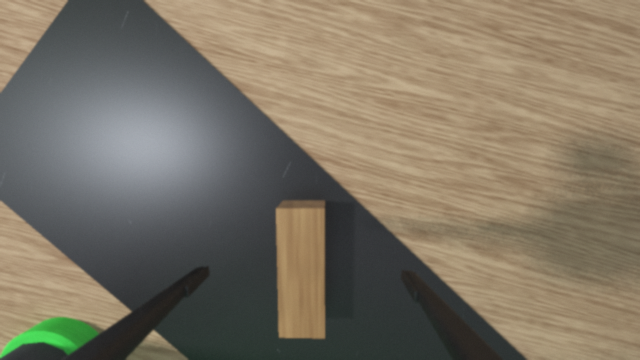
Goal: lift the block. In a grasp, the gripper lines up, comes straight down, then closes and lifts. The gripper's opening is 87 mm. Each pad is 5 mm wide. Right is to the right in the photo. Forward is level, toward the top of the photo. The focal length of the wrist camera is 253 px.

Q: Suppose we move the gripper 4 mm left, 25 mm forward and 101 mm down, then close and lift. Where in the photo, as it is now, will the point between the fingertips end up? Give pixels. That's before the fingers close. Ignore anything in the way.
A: (310, 187)

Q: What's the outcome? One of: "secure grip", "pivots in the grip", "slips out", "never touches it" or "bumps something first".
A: never touches it
